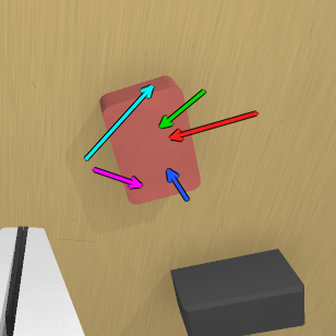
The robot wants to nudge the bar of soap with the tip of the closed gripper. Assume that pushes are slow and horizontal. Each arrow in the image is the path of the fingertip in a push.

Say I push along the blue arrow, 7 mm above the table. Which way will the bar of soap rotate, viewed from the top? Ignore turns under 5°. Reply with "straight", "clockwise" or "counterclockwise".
straight
